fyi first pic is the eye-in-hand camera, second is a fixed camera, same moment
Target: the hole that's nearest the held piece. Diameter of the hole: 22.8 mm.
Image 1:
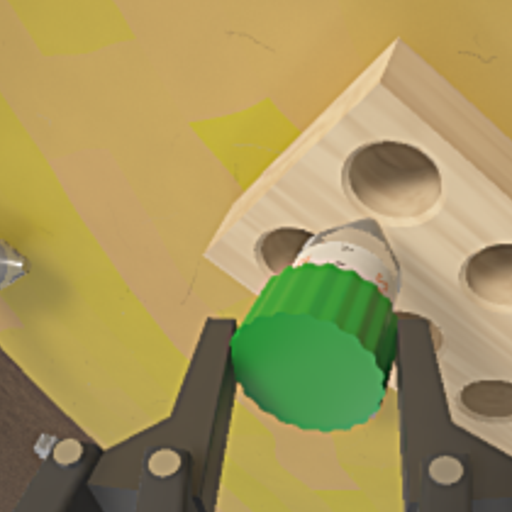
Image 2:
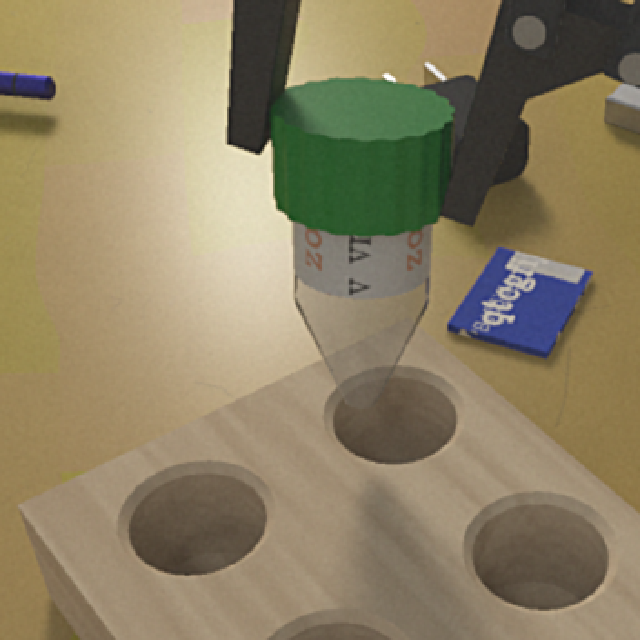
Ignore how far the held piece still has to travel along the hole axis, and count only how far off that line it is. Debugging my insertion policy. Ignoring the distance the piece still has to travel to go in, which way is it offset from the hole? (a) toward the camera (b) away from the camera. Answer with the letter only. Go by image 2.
a
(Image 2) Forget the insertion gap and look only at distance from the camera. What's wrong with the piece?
Too close to the camera.
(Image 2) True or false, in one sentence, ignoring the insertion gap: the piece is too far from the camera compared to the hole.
False, it is not too far from the camera.
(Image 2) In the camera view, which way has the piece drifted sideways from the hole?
To the left
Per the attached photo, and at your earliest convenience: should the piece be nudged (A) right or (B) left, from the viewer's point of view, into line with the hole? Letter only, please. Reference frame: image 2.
A
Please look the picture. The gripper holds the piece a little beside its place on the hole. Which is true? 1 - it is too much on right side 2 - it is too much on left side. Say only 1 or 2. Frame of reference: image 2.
2
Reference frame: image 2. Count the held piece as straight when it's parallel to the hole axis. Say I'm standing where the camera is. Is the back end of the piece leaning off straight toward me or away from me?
Away
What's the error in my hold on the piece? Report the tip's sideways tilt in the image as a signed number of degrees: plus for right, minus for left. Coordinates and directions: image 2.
-3°
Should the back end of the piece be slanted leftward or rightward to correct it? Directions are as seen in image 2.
It should be slanted leftward.
